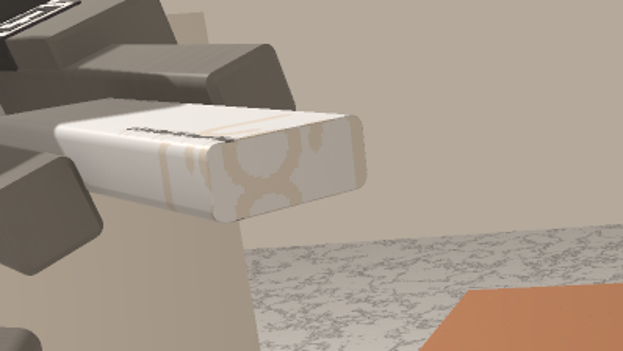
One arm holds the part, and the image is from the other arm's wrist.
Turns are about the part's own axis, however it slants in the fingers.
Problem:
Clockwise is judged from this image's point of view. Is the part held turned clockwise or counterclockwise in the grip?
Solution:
clockwise
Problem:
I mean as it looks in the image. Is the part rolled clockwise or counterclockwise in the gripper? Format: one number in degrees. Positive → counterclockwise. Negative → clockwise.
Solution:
-17
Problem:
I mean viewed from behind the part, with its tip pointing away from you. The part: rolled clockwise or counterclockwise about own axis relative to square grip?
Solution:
counterclockwise
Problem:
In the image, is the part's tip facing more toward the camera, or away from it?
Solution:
toward
